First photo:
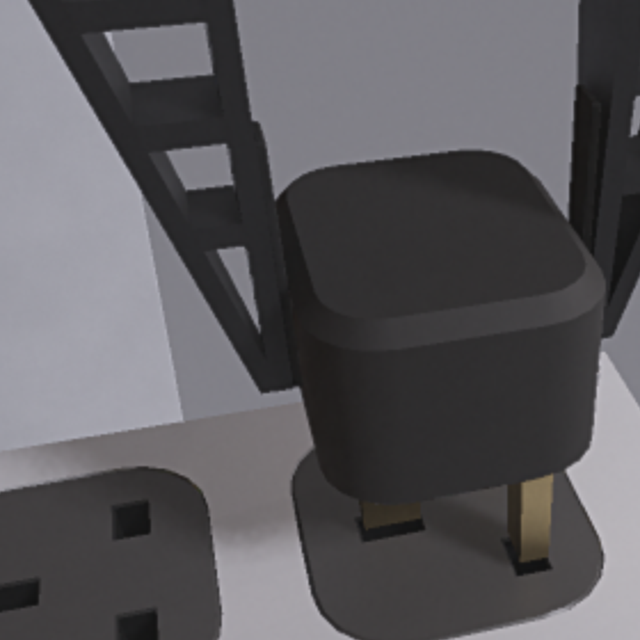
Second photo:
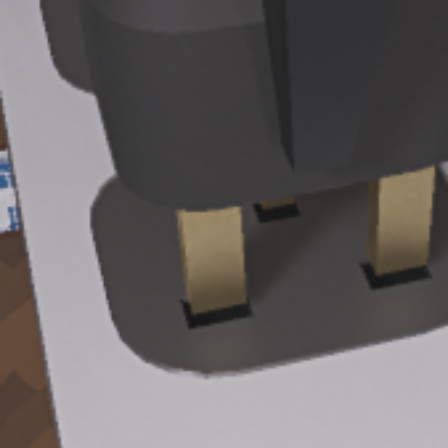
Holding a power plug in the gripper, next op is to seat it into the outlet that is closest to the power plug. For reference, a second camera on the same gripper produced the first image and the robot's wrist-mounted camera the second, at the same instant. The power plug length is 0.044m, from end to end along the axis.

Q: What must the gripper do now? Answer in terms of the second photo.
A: It's lined up and straight, so push it straight in.
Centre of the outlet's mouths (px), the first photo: (440, 514)
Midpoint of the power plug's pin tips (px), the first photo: (441, 507)
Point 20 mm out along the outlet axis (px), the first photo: (436, 403)
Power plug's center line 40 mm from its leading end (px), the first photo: (430, 256)
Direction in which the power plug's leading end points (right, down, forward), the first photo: [0.00, 0.71, 0.70]
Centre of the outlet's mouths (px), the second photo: (286, 234)
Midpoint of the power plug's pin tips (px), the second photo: (286, 227)
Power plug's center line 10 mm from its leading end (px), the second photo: (284, 164)
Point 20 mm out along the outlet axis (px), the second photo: (282, 105)
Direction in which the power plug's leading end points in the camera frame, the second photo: [0.00, 0.71, 0.70]
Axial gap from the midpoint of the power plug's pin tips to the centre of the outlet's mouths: 1.4 mm
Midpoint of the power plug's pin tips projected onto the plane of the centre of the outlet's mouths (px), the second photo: (286, 235)
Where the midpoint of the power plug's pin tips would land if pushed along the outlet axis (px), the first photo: (442, 514)
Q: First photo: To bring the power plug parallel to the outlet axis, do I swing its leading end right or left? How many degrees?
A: 0°
